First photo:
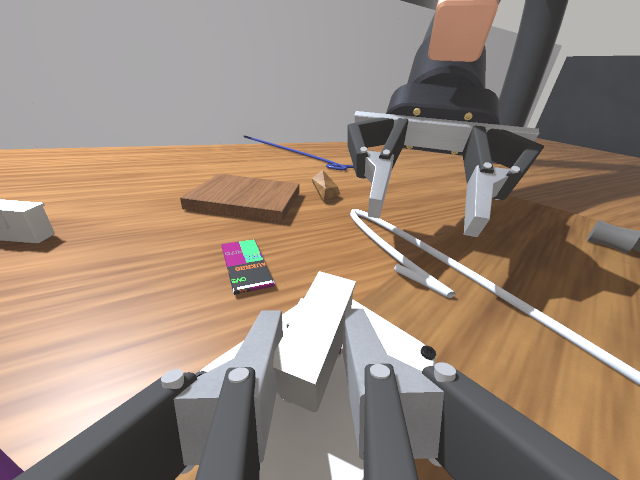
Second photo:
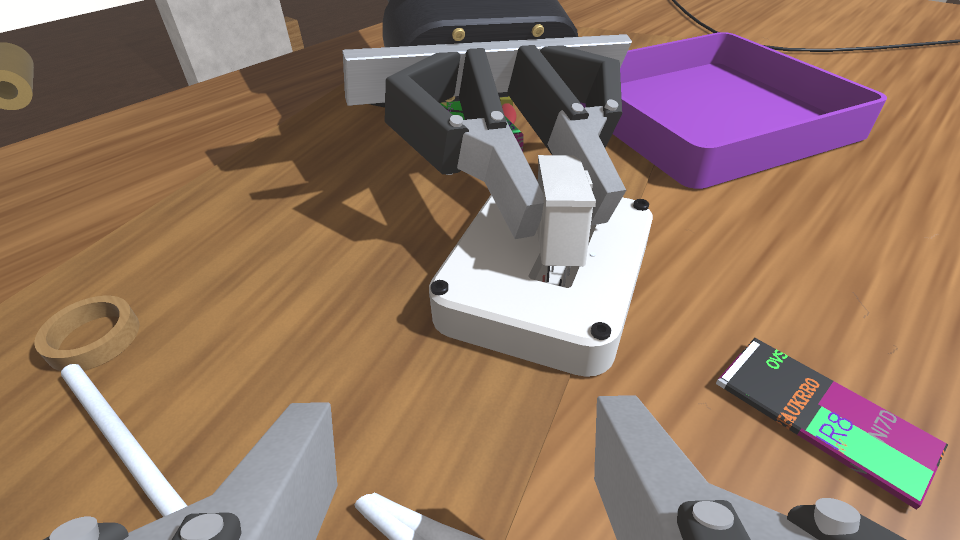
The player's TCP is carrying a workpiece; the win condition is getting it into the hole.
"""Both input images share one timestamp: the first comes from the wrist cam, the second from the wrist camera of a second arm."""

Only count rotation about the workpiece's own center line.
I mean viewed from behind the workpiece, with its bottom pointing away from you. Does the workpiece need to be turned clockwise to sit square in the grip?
No

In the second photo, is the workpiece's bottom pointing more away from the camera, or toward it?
Away
